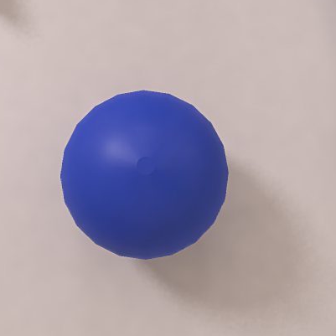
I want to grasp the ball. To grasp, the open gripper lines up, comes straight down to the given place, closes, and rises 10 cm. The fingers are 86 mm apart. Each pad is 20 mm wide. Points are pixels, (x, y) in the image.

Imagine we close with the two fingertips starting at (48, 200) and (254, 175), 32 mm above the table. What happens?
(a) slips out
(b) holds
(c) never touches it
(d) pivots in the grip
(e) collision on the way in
b
